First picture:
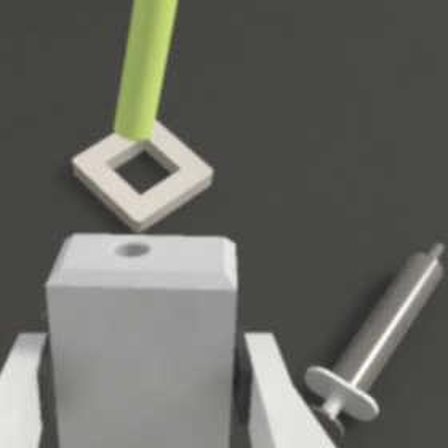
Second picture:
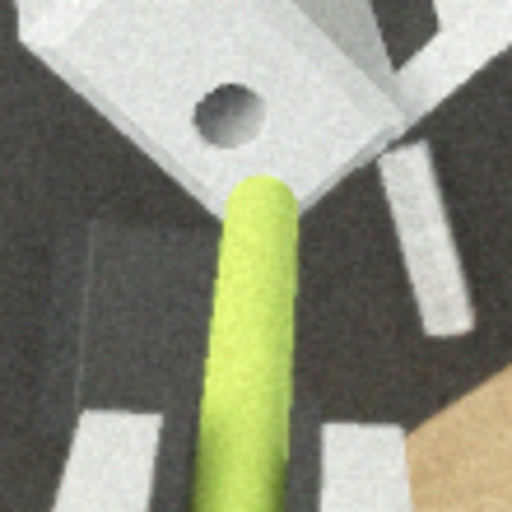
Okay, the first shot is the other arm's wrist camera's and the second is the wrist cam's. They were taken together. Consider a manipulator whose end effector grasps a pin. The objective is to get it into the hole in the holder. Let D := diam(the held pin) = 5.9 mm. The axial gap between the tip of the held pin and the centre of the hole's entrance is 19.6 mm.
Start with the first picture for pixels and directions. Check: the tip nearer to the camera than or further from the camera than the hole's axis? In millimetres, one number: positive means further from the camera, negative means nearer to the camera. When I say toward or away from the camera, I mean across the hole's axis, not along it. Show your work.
The first picture: tip at (132, 136), hole at (130, 248)
The second picture: tip at (262, 206), hole at (230, 119)
Let g be the gap along the axis, d the offset away from the first picture's camera, and s the offset to the right in the first picture
s ≈ 0.7 mm
In the first picture it looks 17.4 mm out along the axis: 0.92 g + 0.39 d = 17.4
In the second picture it looks 1.0 mm across the axis (right is positive): -0.79 d - 0.62 s = 1.0
Solving: g = 19.7 mm, d = -1.8 mm
=> -1.8
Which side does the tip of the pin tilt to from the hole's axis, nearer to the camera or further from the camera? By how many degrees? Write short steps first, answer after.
If it were straight, the pin would be seen about 75° from end-on
It's seen about 74° from end-on
Its tail end leans 75 - 74 = 1° nearer to the camera, so its tip points further from the camera
=> 1° further
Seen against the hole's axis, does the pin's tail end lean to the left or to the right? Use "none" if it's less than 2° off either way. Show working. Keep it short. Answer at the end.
Tip at (132, 136)
10 mm back along its center line: (143, 71)
If it were straight, that would be at (130, 69)
The difference has a component of 12.8 px to the right
At about 6.67 px/mm, that's 12.8 / 6.67 = 1.9 mm
Its tail end leans asin(1.9 / 10) = 11° that way, so its tip points to the left
=> right
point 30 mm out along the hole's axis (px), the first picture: (126, 64)
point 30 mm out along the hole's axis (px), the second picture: (266, 290)
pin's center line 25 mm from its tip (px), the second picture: (252, 329)
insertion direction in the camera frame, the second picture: [-0.09, -0.62, 0.78]
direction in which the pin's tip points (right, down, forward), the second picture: [0.04, -0.51, 0.86]
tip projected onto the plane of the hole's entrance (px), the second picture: (238, 100)
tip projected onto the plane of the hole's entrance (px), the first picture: (134, 253)
